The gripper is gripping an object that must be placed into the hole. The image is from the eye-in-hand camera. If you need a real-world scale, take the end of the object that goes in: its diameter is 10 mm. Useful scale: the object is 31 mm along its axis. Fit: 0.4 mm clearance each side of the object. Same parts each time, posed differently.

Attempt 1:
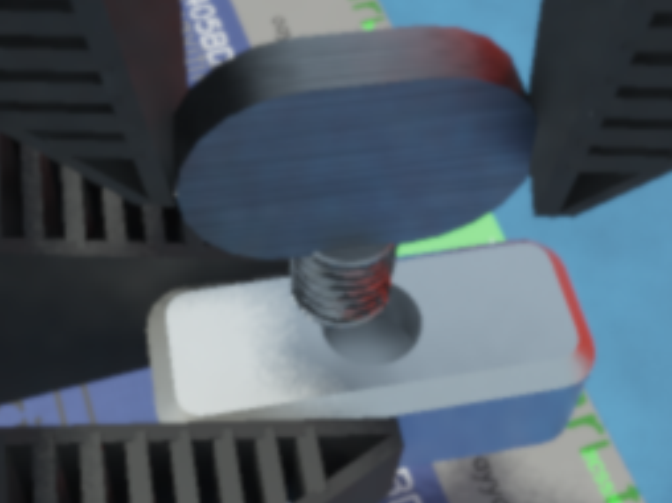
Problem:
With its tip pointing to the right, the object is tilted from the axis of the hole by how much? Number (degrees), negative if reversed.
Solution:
-2

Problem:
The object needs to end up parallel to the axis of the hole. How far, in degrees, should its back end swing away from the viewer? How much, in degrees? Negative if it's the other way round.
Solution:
-1
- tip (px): [339, 287]
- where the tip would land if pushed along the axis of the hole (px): [337, 344]
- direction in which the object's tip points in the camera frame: [-0.05, 0.60, 0.80]

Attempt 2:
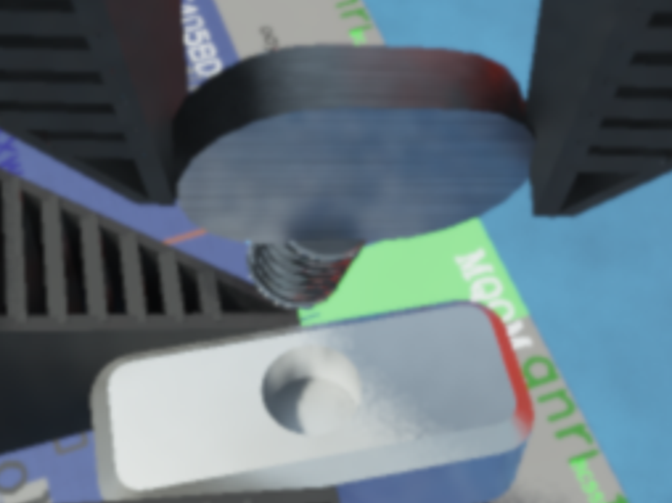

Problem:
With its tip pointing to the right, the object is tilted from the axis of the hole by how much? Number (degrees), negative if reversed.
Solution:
-15

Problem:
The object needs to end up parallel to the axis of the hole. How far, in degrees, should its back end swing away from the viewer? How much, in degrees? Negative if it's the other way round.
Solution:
6
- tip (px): [293, 265]
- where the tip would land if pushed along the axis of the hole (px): [297, 350]
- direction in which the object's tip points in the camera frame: [-0.27, 0.48, 0.83]

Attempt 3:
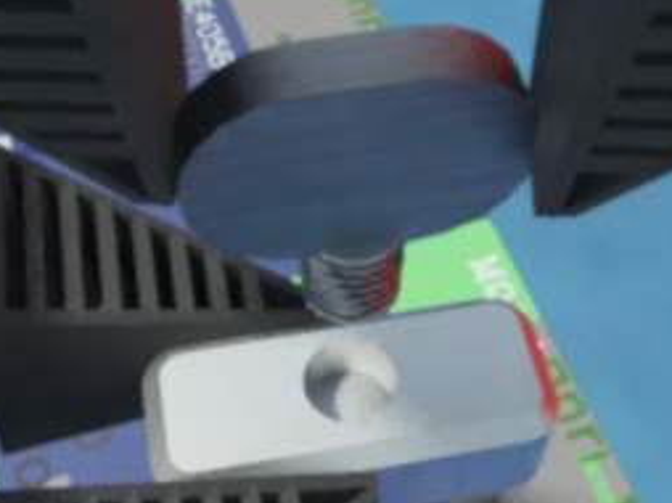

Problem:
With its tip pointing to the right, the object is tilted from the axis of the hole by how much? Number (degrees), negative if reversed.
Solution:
0

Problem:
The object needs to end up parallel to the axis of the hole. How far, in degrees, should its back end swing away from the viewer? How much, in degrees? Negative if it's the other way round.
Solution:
0
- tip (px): [350, 284]
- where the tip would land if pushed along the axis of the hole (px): [347, 393]
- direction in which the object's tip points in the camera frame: [0.00, 0.58, 0.81]

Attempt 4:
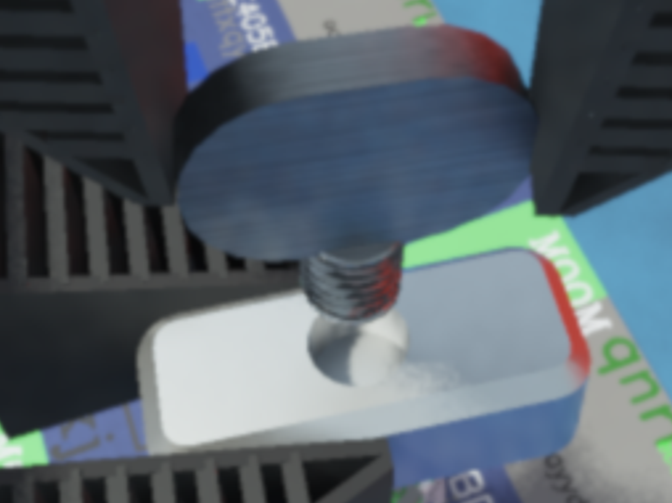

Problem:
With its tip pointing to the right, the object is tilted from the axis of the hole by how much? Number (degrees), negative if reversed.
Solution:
-5

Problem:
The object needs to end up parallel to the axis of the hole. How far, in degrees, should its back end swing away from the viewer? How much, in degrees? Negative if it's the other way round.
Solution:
1
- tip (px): [350, 284]
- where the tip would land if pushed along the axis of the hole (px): [358, 340]
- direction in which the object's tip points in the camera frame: [0.00, 0.58, 0.81]

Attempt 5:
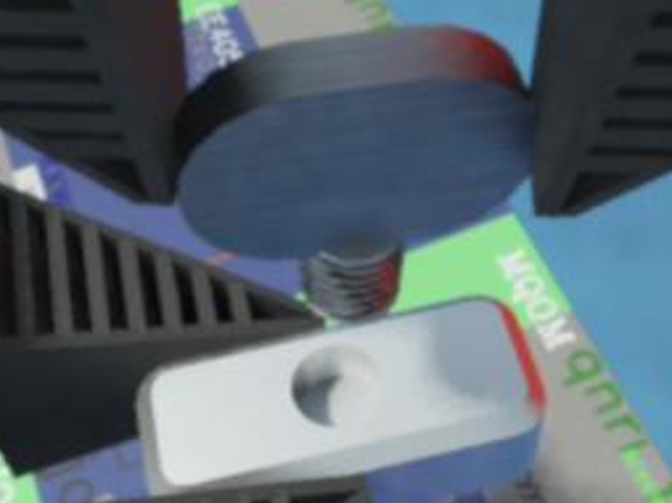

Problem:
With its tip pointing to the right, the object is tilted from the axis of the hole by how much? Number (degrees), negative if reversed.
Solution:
-4

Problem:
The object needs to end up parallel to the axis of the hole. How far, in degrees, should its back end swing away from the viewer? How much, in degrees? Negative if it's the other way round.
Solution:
1
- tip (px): [350, 284]
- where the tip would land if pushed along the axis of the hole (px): [363, 401]
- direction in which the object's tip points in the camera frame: [0.00, 0.58, 0.81]

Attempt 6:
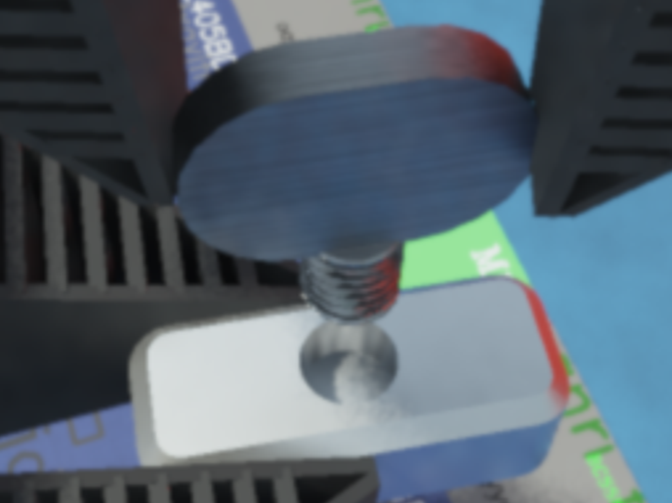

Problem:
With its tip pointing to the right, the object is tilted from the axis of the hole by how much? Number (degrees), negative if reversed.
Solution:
0

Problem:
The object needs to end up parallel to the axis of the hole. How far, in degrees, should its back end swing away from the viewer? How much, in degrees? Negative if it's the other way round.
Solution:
0
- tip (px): [350, 284]
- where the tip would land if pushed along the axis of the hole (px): [348, 360]
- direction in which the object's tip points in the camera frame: [0.00, 0.58, 0.81]

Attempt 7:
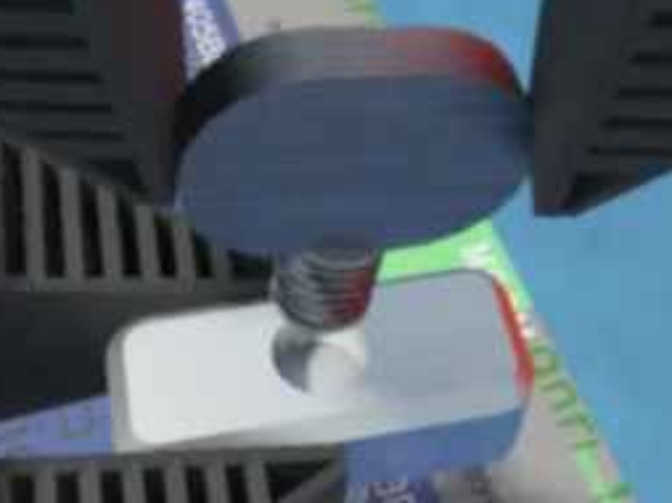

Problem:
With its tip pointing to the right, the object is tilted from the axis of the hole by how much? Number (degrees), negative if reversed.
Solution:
-8

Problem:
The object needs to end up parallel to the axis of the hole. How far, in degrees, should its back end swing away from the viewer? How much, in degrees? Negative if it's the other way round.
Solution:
-5
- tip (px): [319, 295]
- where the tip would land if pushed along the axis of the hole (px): [320, 381]
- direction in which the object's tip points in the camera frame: [-0.14, 0.64, 0.75]

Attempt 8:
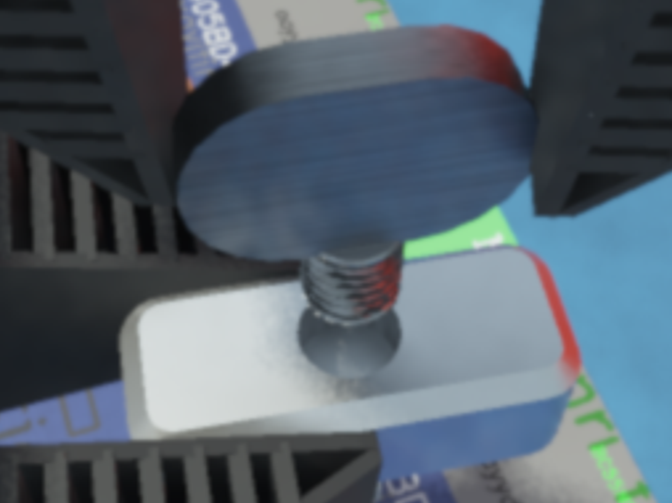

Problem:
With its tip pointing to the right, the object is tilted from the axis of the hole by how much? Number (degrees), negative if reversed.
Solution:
0

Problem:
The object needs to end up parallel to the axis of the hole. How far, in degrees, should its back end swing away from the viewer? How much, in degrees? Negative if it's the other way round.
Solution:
0
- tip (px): [350, 284]
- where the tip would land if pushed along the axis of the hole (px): [349, 329]
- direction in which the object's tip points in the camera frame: [0.00, 0.58, 0.81]
